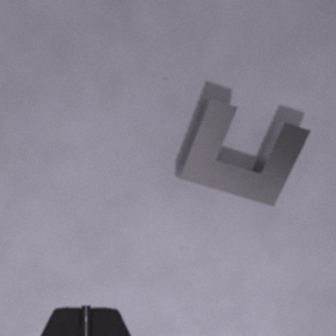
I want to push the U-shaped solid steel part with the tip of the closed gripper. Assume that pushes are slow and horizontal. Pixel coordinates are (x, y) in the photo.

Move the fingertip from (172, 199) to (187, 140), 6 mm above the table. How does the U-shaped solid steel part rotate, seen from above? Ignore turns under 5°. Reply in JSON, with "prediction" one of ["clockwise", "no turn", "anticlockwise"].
{"prediction": "clockwise"}
